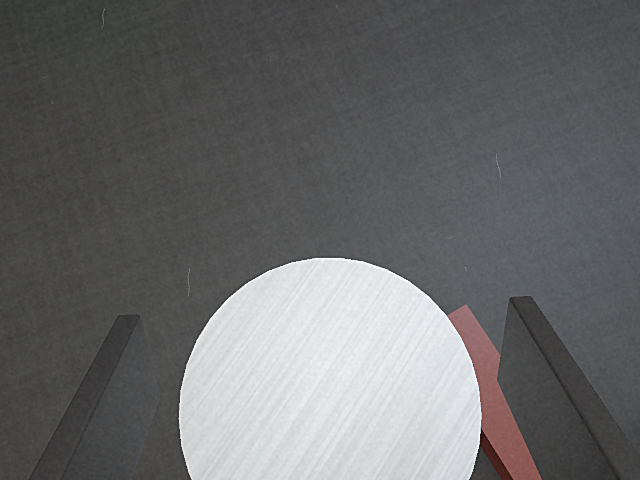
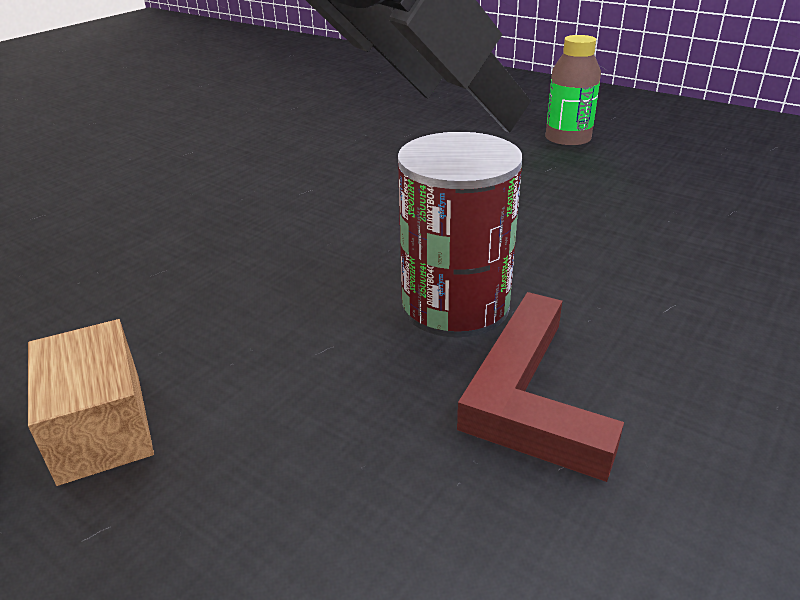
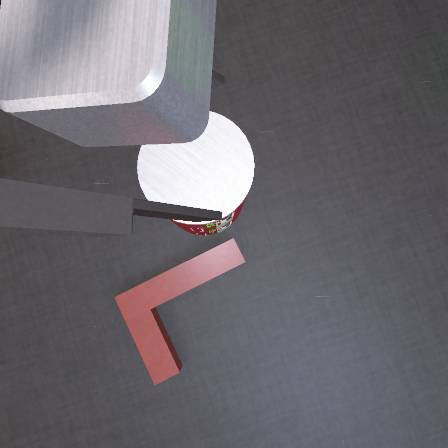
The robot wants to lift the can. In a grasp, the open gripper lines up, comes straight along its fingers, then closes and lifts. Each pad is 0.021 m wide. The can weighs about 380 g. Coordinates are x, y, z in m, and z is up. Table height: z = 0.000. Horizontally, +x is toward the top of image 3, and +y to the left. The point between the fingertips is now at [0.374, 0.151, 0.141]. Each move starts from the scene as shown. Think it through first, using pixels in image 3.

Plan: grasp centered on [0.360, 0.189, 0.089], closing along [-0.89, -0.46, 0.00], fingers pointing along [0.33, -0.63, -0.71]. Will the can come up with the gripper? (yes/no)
Open fingertips: [134, 150] and [179, 237]
Their height above the table: 0.089 m
Way in: clear.
The fingers overlap it by 0.018 m from their tips.
They meet a corner or a slope.
That's too steep for friction to hold.
Answer: no

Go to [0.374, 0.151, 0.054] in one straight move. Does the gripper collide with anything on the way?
Path of the gripper's tip: [210, 150] to [214, 184]
Height above the table: 0.141 m to 0.054 m
After 0.025 m, a finger hits the can at [198, 224].
Answer: Yes
